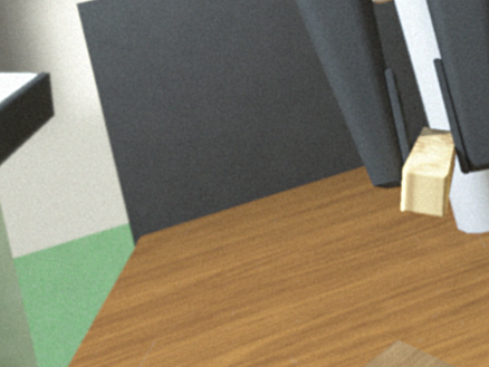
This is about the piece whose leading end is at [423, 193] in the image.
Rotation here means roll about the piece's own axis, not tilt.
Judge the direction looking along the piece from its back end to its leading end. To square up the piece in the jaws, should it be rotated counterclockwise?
No
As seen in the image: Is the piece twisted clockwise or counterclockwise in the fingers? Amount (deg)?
18° clockwise
